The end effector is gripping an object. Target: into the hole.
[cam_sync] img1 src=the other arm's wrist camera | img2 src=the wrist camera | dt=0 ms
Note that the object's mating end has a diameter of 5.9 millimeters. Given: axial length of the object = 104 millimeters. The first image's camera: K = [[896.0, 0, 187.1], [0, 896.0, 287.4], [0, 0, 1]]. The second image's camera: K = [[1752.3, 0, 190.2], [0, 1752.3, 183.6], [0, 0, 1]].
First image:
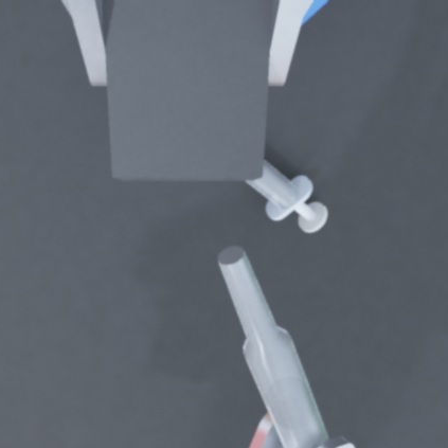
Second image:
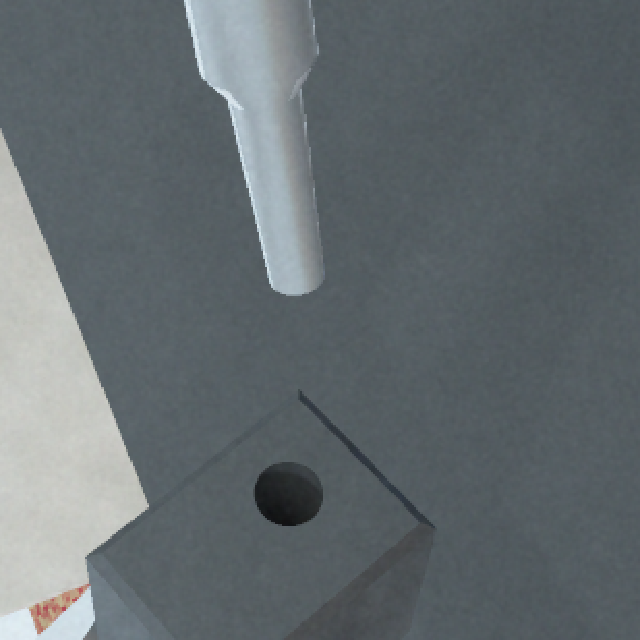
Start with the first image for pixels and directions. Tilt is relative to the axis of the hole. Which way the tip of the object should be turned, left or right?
It should be turned to the right.
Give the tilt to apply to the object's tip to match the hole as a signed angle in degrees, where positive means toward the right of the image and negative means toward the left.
+18.7°
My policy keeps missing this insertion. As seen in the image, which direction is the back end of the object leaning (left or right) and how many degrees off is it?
Right, 18.7 degrees
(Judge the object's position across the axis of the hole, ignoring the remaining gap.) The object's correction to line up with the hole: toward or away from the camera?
Toward
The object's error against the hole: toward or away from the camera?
Away
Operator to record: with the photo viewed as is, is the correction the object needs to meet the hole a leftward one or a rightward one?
Leftward
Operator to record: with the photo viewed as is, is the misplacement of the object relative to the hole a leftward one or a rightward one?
Rightward
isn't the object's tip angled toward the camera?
yes
